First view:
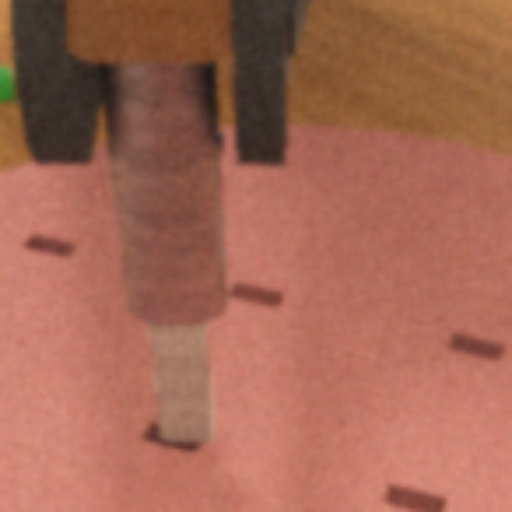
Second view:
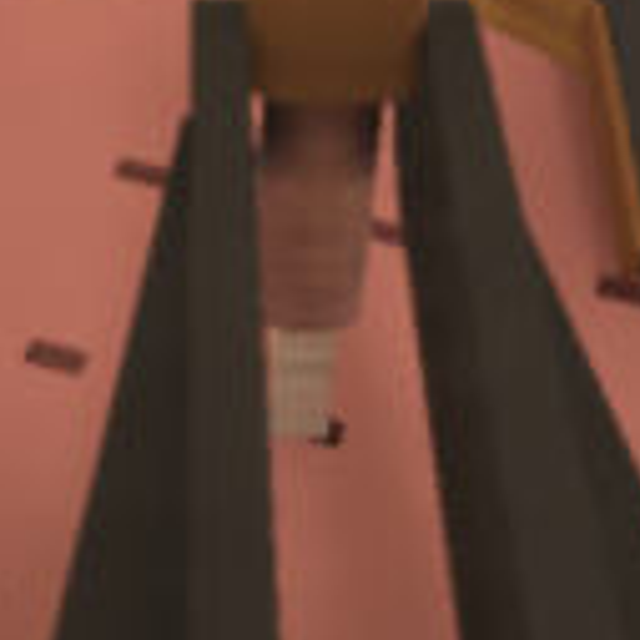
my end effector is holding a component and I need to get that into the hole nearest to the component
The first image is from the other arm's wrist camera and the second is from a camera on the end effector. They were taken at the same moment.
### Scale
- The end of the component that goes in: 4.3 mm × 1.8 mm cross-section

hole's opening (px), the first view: x=173, y=437
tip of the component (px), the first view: x=187, y=433
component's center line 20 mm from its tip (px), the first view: x=171, y=235
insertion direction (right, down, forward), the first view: [-0.03, 0.68, 0.73]
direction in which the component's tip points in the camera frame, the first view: [-0.01, 0.63, 0.78]
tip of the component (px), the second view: x=295, y=429
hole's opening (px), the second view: x=311, y=427
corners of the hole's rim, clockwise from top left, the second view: x=283, y=406, x=346, y=423, x=338, y=449, x=275, y=431
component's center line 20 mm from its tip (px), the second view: x=311, y=243
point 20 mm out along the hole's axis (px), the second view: x=322, y=256
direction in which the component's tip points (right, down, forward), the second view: [0.00, 0.74, 0.67]
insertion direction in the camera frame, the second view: [0.02, 0.69, 0.72]
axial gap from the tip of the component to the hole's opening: 0 mm
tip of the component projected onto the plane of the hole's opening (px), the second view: x=295, y=431
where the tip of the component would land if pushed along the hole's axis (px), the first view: x=187, y=435
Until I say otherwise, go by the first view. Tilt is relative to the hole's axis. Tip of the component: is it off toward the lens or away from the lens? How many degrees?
Away from the lens, 4°
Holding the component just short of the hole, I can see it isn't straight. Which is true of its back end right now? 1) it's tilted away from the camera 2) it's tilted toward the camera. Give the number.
2
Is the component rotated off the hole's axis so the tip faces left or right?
right
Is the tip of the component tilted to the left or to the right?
The tip is tilted to the right.
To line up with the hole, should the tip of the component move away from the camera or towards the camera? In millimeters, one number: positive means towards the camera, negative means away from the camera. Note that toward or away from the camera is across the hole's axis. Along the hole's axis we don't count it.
0
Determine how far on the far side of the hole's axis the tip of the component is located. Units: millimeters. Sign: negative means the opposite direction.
0
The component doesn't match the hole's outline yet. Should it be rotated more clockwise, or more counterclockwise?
It should be rotated more clockwise.
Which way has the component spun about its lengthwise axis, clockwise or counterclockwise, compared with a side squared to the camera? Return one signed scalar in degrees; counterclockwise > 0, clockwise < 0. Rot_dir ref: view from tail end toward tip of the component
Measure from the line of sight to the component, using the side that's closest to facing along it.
-6
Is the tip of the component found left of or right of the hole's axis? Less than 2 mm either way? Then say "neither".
neither
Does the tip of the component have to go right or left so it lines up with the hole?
left
